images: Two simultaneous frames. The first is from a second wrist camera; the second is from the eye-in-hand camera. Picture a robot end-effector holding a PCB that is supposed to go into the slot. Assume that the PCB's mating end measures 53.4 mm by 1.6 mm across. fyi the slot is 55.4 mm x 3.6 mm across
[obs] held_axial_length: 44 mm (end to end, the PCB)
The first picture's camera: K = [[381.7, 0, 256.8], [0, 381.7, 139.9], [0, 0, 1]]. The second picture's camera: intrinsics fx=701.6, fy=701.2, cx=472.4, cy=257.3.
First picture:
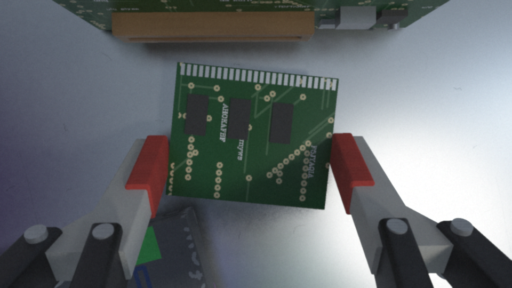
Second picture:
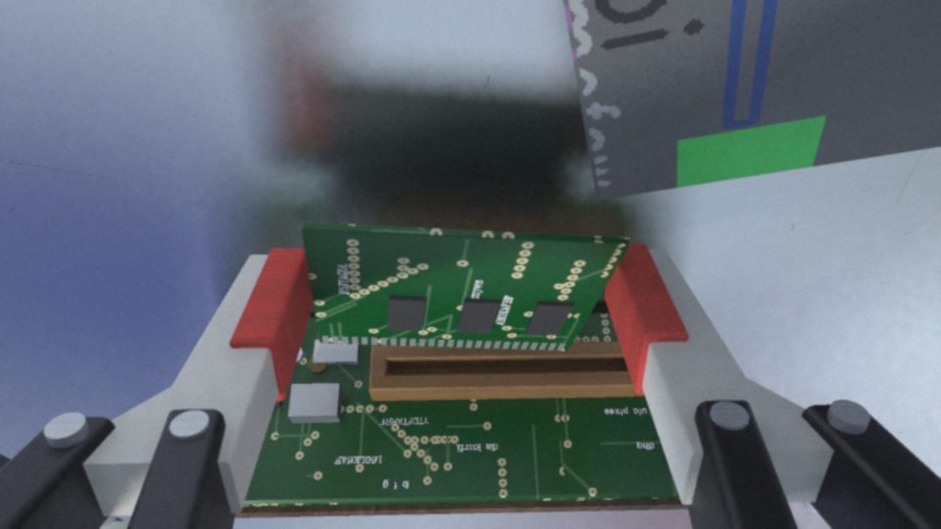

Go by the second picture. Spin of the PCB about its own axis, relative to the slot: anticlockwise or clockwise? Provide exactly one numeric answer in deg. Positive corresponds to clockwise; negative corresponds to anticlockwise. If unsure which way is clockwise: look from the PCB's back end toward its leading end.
0

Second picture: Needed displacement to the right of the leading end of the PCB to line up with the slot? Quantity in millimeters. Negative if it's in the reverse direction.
+14

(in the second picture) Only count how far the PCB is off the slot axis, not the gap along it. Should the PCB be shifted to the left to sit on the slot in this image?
No

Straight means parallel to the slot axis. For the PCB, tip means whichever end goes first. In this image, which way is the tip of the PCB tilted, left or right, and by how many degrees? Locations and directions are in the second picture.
Left, 6 degrees

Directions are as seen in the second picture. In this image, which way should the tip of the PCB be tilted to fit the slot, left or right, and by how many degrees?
Right, 6 degrees
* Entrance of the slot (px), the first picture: [215, 38]
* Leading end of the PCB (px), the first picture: [258, 70]
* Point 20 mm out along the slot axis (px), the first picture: [216, 100]
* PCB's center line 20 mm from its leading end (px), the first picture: [252, 130]
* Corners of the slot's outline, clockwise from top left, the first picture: [128, 38], [300, 36], [299, 39], [131, 40]
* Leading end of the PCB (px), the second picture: [446, 344]
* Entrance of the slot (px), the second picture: [508, 364]
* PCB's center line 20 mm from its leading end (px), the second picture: [455, 301]
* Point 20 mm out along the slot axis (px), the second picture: [514, 327]
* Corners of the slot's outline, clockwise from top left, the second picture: [387, 359], [628, 355], [630, 370], [386, 374]
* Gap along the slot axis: 10 mm
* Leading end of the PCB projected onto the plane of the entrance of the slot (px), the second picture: [447, 362]
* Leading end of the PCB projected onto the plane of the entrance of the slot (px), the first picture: [258, 38]

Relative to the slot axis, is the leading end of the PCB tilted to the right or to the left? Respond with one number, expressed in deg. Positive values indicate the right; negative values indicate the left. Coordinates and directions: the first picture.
+6

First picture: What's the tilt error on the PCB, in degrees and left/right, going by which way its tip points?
6° right
